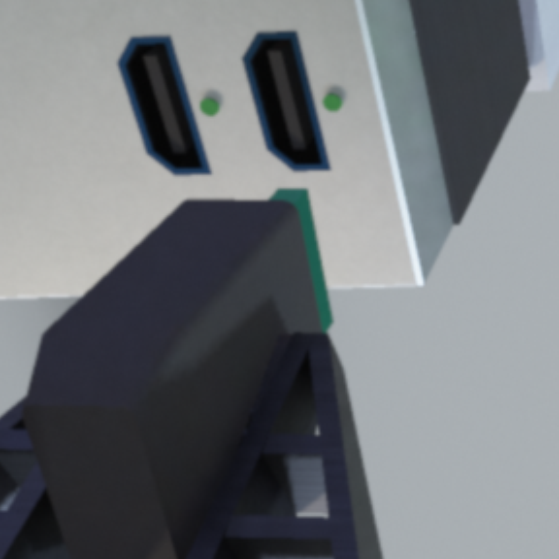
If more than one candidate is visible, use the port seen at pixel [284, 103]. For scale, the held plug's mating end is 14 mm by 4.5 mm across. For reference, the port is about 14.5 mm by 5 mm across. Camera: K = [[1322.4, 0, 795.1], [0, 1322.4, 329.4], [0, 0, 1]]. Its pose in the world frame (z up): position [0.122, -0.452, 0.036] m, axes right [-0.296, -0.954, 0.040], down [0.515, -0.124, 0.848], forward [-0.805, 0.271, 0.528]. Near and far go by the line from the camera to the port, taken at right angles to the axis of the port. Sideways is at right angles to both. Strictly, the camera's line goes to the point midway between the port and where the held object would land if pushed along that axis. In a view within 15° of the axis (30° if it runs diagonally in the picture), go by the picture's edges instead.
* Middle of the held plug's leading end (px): [298, 255]
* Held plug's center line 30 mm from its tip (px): [155, 433]
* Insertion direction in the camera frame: [0.01, -0.53, 0.85]
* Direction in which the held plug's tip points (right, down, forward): [0.03, -0.49, 0.87]
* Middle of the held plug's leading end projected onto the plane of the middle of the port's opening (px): [372, 146]
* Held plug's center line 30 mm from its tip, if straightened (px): [167, 448]
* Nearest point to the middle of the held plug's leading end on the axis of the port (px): [193, 207]
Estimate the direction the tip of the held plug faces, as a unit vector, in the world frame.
[-0.96, 0.27, 0.05]
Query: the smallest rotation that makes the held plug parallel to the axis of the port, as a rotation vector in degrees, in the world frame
[-1, -3, -1]
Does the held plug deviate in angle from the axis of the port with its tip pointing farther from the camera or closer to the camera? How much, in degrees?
Farther, 1°
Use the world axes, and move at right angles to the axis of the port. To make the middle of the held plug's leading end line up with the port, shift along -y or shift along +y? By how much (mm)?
+y, 8.1 mm
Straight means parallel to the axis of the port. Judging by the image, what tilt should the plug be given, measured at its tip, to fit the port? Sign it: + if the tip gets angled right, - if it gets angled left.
-3°
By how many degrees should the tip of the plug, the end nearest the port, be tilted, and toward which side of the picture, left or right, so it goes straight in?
3° to the left
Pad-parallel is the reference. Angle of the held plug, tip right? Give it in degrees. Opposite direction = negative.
0
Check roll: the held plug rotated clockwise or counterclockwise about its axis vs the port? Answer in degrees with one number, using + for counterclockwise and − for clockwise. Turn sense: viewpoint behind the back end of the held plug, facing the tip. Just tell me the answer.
-2
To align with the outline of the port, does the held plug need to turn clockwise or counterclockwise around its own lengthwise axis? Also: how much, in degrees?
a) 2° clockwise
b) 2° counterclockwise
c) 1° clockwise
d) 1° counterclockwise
b
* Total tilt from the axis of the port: 3°
